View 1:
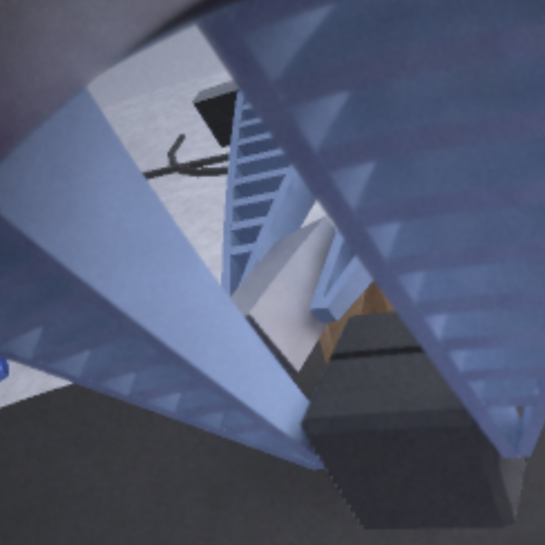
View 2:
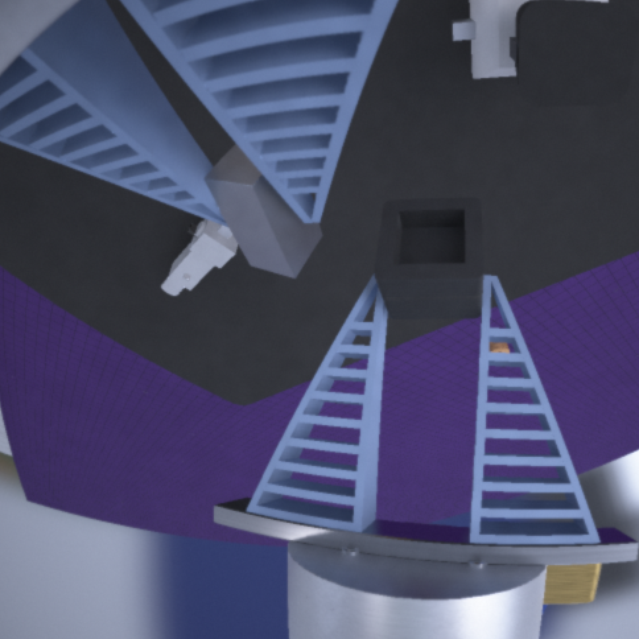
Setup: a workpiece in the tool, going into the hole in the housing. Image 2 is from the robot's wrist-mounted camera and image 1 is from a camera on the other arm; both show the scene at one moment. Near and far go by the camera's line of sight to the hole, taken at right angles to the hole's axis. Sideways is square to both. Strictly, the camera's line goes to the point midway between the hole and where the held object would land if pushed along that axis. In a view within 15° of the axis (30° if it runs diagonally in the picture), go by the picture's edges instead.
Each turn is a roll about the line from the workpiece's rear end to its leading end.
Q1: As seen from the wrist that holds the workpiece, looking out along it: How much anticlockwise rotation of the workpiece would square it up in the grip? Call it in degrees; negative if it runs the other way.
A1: 18

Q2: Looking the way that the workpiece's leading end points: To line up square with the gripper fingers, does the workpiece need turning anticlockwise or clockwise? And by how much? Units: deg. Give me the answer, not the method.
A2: 18° anticlockwise

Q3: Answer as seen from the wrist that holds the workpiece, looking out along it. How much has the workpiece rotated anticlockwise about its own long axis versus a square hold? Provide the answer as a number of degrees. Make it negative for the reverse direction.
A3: -18
